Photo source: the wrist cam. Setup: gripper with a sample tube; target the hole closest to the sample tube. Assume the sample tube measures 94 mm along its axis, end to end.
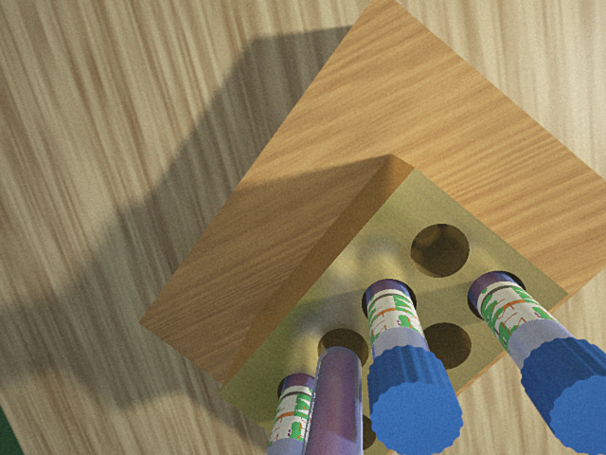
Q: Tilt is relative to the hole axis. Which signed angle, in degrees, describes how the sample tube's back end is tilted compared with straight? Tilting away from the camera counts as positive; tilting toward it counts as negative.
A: -2°
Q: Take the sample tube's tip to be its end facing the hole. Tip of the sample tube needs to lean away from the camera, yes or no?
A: No
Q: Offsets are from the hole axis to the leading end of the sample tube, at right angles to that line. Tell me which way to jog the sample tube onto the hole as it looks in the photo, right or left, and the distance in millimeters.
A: Right, 1.1 millimeters
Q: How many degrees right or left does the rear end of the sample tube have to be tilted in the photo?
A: 2° right.
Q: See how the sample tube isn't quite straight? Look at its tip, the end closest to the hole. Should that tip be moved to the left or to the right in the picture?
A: Left
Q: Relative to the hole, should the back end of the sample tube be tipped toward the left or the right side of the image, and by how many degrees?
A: Toward the right side, 2 degrees
